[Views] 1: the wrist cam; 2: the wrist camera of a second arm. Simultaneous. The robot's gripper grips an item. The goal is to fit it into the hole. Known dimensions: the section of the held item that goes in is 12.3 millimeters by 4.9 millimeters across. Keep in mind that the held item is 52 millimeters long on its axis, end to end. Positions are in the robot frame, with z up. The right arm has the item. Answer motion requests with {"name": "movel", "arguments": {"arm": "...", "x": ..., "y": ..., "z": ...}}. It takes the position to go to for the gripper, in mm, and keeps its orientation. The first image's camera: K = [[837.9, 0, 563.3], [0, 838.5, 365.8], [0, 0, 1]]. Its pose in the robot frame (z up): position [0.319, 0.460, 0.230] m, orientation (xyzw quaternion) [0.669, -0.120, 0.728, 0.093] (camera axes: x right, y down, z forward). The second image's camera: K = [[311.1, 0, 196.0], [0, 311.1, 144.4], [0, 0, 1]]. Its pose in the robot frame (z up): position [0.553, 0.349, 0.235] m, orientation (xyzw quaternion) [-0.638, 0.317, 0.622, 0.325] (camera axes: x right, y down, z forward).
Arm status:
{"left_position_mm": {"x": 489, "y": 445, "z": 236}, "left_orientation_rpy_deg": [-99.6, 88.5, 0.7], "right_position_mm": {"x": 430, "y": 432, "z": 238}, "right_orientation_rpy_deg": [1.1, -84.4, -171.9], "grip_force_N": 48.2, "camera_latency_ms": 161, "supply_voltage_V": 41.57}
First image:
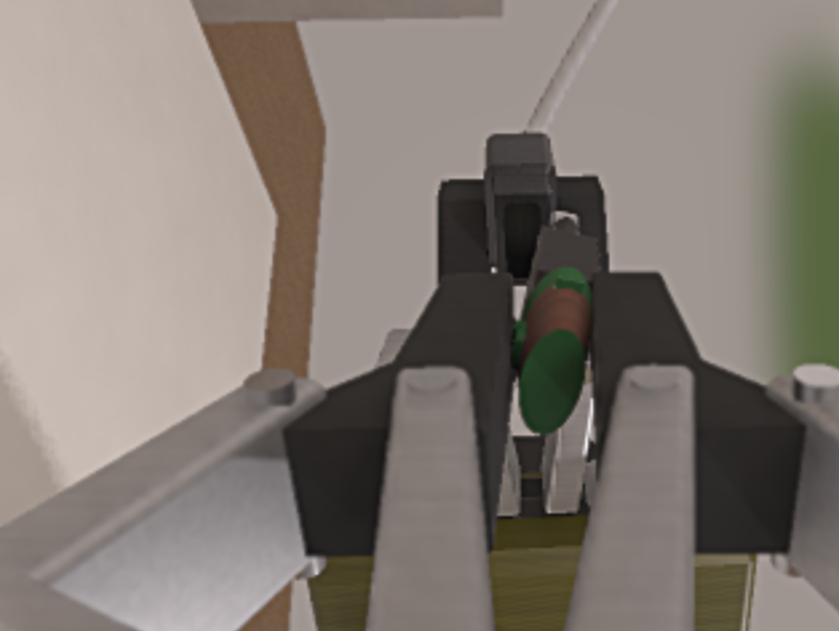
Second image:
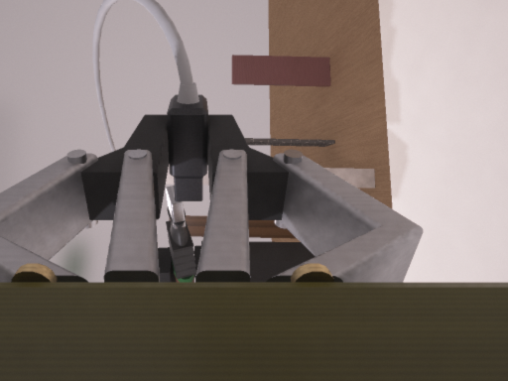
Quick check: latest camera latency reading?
161 ms

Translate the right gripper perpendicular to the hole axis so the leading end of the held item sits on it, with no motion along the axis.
{"name": "movel", "arguments": {"arm": "right", "x": 430, "y": 432, "z": 232}}
